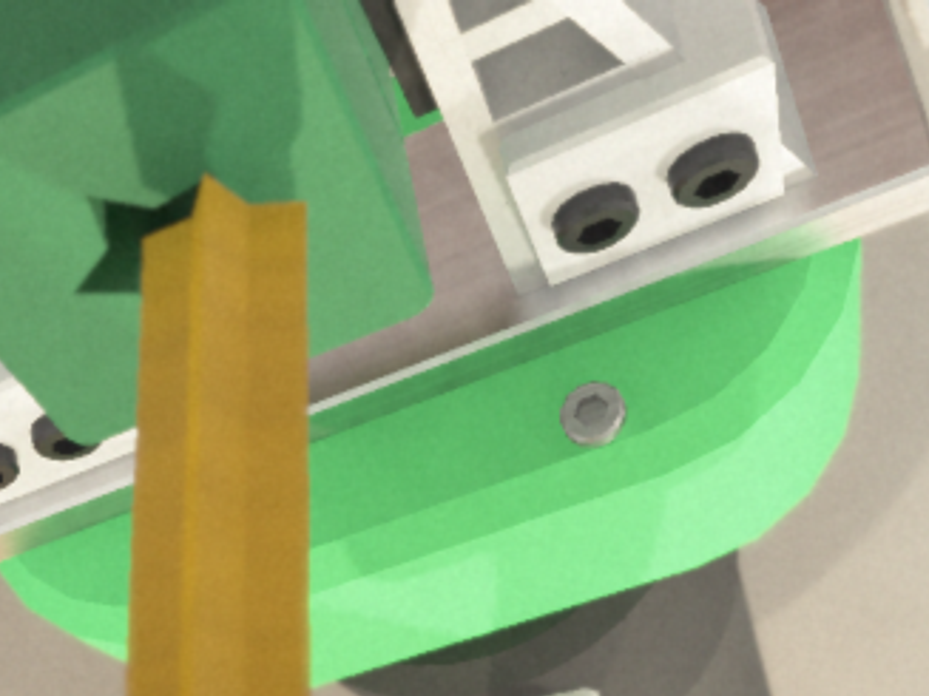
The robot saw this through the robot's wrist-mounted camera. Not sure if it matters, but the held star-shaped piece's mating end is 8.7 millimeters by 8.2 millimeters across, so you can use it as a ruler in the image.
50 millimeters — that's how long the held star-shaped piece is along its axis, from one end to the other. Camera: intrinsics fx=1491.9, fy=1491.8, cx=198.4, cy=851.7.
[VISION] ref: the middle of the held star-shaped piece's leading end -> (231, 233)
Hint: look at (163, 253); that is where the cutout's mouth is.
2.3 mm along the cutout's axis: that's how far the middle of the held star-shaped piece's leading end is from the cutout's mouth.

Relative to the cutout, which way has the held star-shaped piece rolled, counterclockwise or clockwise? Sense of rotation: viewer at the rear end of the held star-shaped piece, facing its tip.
Clockwise

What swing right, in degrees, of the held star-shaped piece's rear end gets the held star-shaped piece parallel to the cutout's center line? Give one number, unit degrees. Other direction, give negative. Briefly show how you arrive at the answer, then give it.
Tip at (231, 233)
20 mm back along its center line: (227, 562)
If it were straight, that would be at (271, 547)
The difference has a component of 45.6 px left
At about 21.48 px/mm, that's 45.6 / 21.48 = 2.1 mm
Its rear end leans asin(2.1 / 20) = 6° that way, so its tip points right
=> 6

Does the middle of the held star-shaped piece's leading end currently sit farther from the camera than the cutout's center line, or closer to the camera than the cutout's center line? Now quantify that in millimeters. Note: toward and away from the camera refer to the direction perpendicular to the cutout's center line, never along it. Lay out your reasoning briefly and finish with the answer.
Tip at (231, 233), cutout at (163, 253)
Gap along the axis ≈ 2.3 mm
Pushed straight in, it lands at (227, 200)
Its miss has a component of 43.9 px closer to the camera
Scale that way ≈ 14.93 px/mm
Offset = 43.9 / 14.93 = 2.9 mm
=> Closer, 2.9 mm

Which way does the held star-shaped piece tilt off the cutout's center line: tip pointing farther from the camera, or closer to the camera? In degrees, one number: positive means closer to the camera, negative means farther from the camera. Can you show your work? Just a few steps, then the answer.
Tip at (231, 233)
20 mm back along its center line: (227, 562)
If it were straight, that would be at (271, 547)
The difference has a component of 12.1 px farther from the camera
At about 12.83 px/mm, that's 12.1 / 12.83 = 0.9 mm
Its rear end leans asin(0.9 / 20) = 3° that way, so its tip points closer to the camera
=> 3

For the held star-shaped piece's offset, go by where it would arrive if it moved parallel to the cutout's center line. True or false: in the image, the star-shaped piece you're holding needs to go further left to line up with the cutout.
True

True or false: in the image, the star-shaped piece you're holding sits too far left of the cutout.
False
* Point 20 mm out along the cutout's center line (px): (193, 553)
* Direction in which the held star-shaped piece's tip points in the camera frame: [0.02, -0.93, 0.37]
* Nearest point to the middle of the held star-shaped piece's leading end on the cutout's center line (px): (166, 285)
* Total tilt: 7°
